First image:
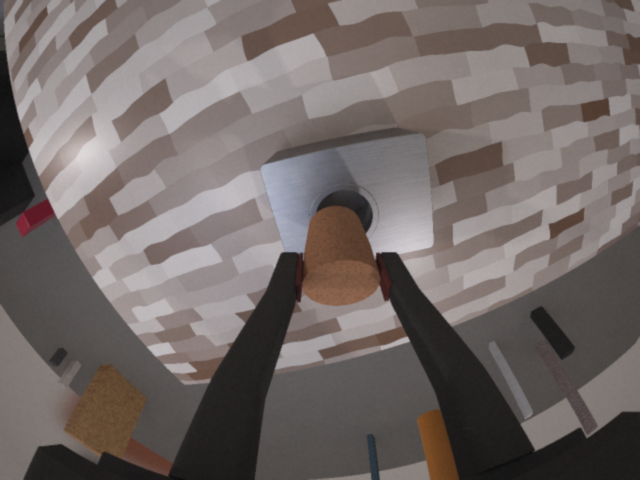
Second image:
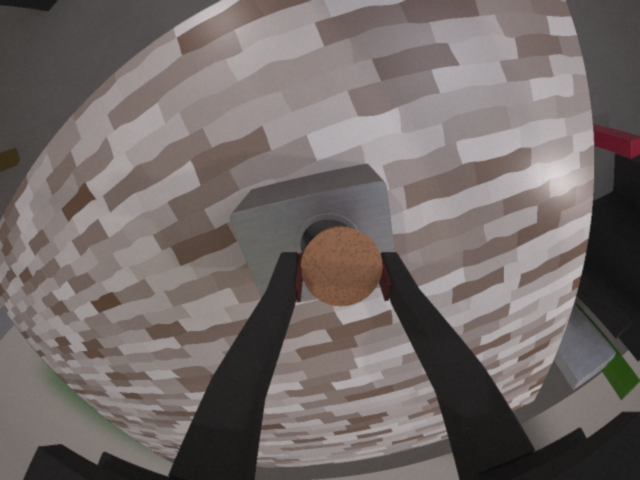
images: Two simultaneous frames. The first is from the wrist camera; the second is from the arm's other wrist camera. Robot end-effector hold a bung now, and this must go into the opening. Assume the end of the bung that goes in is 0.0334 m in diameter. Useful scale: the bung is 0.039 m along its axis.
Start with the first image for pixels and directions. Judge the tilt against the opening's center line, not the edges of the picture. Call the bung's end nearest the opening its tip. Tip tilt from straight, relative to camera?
19° toward the camera.

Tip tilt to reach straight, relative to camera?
19° away from the camera.

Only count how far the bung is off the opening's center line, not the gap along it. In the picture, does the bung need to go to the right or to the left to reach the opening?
It needs to go to the right.

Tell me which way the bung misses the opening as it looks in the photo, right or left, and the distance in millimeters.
Left, 6.2 millimeters

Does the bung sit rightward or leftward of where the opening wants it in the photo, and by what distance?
Leftward, 6.2 mm
